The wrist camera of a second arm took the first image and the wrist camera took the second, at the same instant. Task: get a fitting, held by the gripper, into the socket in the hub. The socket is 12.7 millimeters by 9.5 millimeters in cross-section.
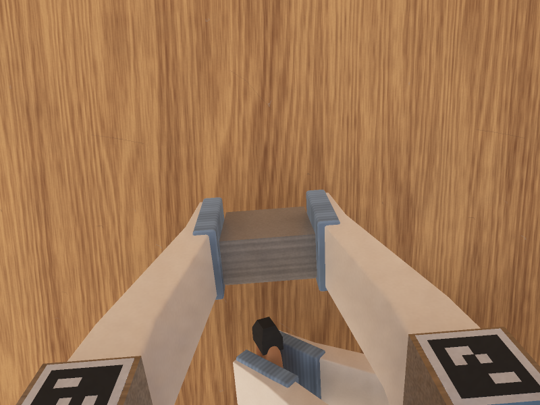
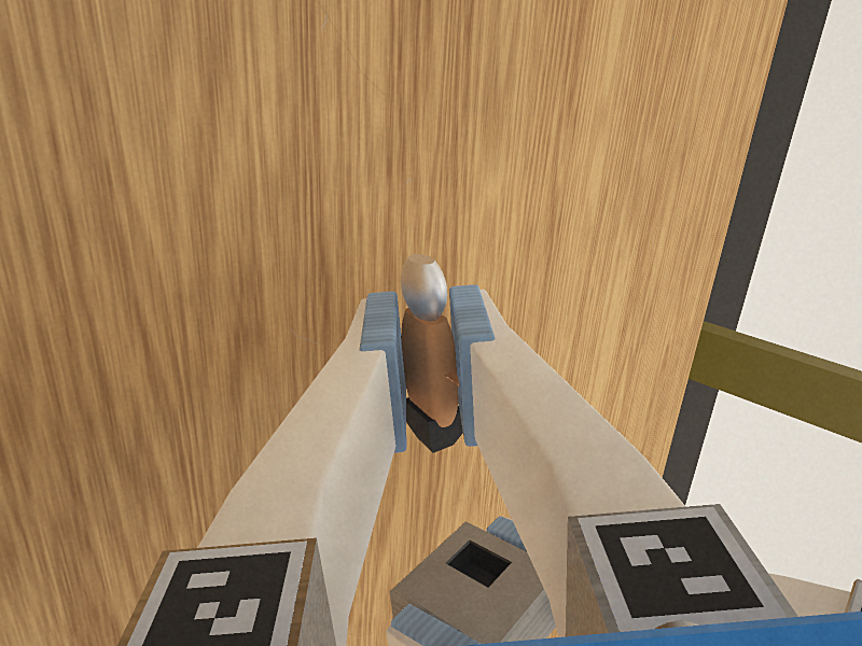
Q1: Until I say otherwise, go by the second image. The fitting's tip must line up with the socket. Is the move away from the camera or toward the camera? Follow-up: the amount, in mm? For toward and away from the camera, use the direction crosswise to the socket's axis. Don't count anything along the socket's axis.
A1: Toward, 5.9 mm

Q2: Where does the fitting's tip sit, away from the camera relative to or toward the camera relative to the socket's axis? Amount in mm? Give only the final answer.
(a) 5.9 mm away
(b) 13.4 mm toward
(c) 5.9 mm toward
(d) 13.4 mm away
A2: a

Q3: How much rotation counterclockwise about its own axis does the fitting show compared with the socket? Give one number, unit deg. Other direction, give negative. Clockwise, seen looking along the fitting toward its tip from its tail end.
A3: -20

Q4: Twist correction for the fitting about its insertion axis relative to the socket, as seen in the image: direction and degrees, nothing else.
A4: counterclockwise 20°

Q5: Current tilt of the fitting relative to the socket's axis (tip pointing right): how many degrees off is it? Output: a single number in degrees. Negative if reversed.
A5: 0

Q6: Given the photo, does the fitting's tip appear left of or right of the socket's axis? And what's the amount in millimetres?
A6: Left, 8.6 mm

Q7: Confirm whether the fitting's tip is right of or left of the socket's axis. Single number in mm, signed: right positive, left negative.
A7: -8.6

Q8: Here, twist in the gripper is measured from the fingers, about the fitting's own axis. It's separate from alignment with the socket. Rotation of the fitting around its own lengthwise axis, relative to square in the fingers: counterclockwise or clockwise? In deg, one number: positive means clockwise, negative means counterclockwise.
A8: -28
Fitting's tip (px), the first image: (266, 322)
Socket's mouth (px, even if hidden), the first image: (257, 260)
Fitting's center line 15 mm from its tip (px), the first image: (268, 353)
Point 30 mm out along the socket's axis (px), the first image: (263, 330)
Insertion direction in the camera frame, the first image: [-0.07, -0.96, -0.28]
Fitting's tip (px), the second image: (435, 441)
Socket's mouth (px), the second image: (478, 562)
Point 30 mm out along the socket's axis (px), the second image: (472, 465)
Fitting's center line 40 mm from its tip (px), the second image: (423, 287)
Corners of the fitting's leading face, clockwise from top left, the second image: (417, 438), (437, 430), (453, 445), (433, 453)
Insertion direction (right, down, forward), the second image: [0.07, 0.91, 0.40]
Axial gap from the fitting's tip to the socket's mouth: 33.5 mm
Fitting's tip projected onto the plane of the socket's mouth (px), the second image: (444, 548)
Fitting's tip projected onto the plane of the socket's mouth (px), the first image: (260, 249)

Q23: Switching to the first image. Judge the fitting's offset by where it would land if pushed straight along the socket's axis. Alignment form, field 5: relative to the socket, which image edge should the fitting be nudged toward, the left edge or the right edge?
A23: Left edge

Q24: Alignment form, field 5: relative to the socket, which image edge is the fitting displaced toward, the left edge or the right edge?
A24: Right edge
